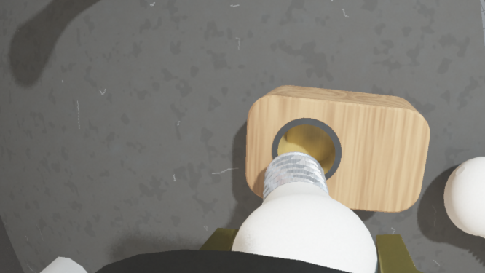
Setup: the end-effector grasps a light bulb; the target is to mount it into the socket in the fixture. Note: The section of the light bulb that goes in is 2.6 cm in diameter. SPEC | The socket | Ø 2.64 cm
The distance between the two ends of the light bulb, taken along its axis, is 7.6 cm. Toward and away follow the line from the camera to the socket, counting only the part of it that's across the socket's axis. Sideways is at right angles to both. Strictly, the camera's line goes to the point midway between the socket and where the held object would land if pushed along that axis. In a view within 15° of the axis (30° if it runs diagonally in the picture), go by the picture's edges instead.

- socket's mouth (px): (306, 152)
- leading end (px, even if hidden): (294, 177)
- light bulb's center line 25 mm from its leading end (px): (297, 210)
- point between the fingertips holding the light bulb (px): (307, 245)
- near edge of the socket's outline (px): (316, 126)
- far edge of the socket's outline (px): (296, 177)
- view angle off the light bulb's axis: 29.8°
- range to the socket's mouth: 16.6 cm
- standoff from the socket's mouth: 13.1 mm
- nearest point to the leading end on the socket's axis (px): (303, 162)
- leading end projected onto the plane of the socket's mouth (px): (298, 166)
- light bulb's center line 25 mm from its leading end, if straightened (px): (284, 201)

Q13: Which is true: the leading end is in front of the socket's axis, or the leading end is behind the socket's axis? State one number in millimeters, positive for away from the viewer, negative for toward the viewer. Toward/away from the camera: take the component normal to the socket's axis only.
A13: 7.8

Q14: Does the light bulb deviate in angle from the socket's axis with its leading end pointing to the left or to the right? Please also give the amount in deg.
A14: 12.9° left

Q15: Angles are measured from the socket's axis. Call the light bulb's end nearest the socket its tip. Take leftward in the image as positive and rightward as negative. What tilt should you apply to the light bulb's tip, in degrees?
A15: -12.9°

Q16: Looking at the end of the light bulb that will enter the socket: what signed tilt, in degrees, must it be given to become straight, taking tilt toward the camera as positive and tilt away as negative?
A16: -4.5°

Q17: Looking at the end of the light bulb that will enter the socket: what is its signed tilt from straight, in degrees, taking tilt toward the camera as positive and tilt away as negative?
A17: 4.5°
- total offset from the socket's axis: 7.9 mm
